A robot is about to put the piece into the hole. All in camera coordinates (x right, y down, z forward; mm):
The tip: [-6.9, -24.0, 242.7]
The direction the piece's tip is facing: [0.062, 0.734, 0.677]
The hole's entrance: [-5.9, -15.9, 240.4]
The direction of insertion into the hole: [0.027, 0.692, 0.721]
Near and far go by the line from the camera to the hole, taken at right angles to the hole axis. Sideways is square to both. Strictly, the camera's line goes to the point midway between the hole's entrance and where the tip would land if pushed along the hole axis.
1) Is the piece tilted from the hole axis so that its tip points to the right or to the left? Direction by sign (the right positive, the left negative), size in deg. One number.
2
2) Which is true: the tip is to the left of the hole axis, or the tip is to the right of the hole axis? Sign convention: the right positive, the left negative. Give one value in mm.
-0.4
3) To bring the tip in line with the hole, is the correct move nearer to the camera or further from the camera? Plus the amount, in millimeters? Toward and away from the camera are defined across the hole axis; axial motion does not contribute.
nearer, 7.5 mm
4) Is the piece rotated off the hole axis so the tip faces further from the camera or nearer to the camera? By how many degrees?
nearer, 4 degrees
